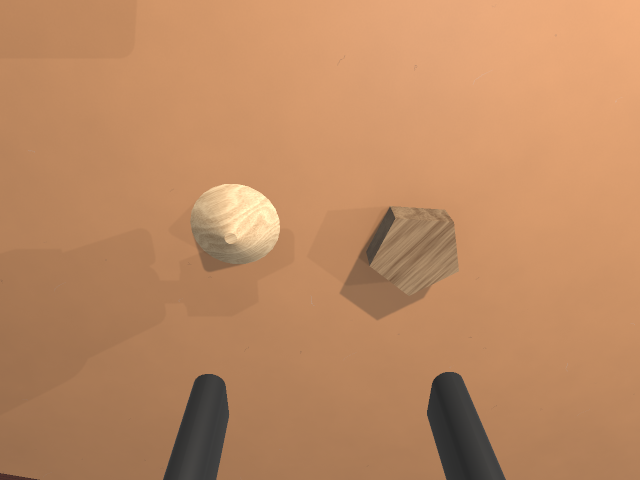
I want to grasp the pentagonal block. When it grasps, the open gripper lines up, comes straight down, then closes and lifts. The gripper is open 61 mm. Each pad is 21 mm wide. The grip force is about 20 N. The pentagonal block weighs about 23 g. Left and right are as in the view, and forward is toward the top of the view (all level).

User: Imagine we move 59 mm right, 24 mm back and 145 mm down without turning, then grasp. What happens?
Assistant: It's held firmly, and lifts cleanly.
